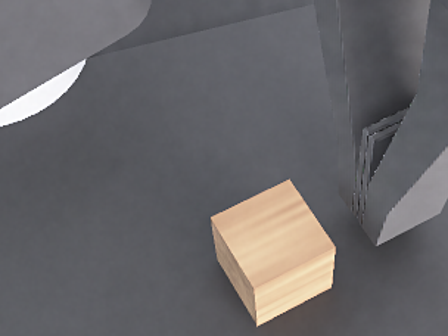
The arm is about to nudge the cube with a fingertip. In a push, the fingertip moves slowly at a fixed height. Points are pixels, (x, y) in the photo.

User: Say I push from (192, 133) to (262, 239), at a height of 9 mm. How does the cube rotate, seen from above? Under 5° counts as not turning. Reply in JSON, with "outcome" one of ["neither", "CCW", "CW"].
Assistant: {"outcome": "neither"}
